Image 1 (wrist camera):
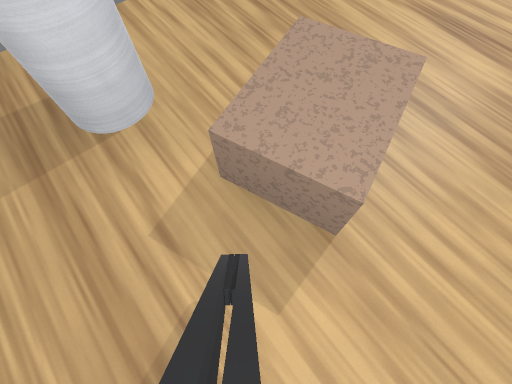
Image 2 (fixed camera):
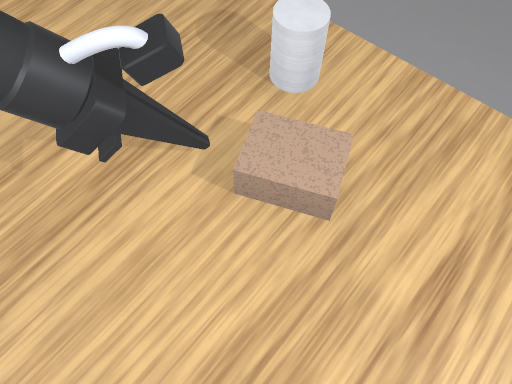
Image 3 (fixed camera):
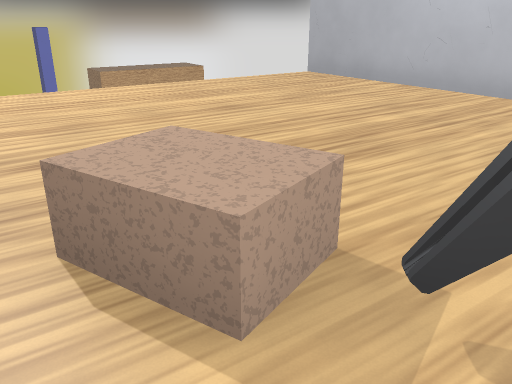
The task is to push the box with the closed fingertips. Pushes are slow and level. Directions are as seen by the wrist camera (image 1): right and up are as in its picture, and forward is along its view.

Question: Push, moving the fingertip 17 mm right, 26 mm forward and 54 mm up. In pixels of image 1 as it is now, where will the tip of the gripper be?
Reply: [270, 147]

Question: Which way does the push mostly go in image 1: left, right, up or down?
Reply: up

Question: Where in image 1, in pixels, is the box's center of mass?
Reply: [317, 120]

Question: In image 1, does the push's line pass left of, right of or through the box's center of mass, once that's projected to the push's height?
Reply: Left of it

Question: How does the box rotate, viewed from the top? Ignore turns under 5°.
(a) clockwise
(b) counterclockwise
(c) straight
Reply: a
